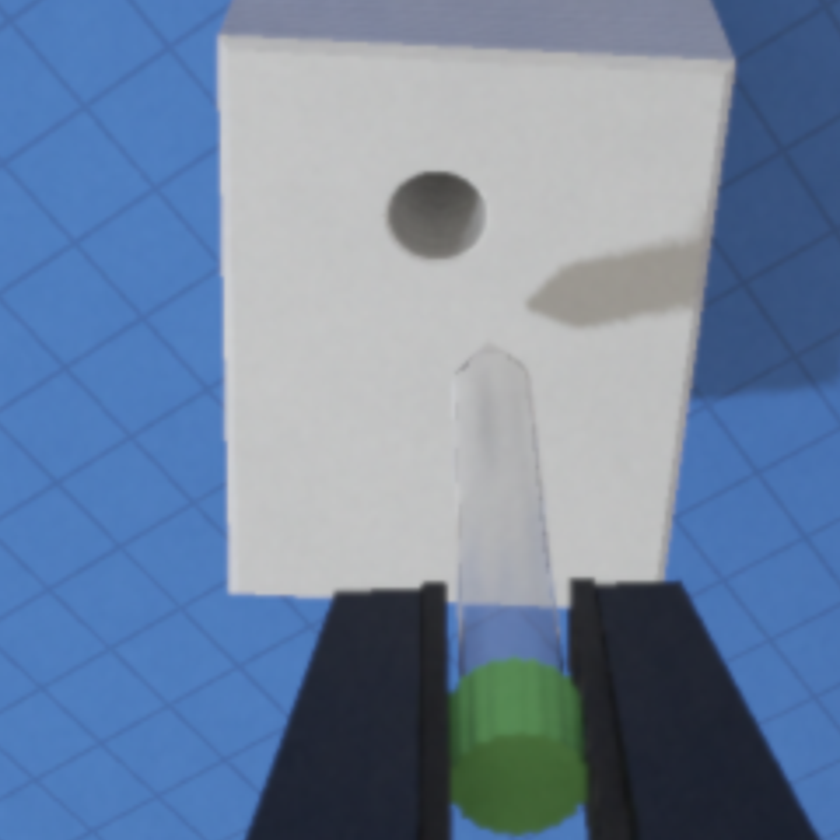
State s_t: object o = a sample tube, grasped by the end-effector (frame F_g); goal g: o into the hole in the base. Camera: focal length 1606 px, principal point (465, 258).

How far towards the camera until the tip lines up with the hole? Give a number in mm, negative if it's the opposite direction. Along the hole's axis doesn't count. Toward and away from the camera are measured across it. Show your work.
Tip at (489, 350), hole at (437, 217)
Gap along the axis ≈ 8.0 mm
Pushed straight in, it lands at (488, 314)
Its miss has a component of 96.4 px further from the camera
Scale that way ≈ 7.73 px/mm
Offset = 96.4 / 7.73 = 12.5 mm
=> 12.5
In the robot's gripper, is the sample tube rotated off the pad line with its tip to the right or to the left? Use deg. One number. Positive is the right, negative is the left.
0
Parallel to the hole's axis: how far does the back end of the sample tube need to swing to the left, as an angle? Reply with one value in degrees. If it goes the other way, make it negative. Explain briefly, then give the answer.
Tip at (489, 350)
50 mm back along its center line: (510, 657)
If it were straight, that would be at (495, 657)
The difference has a component of 15.1 px to the right
At about 11.91 px/mm, that's 15.1 / 11.91 = 1.3 mm
Its back end leans asin(1.3 / 50) = 1° that way, so its tip points to the left
=> 1
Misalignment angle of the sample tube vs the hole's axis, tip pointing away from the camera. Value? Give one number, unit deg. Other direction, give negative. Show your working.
Tip at (489, 350)
50 mm back along its center line: (510, 657)
If it were straight, that would be at (495, 657)
The difference has a component of 0.4 px further from the camera
At about 9.16 px/mm, that's 0.4 / 9.16 = 0.0 mm
Its back end leans asin(0.0 / 50) = 0° that way
=> 0
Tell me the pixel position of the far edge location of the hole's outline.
(437, 261)
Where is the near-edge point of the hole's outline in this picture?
(437, 172)
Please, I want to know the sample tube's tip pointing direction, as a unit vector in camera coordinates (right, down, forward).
[-0.02, -0.47, 0.88]
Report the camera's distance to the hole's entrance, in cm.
18.0 cm
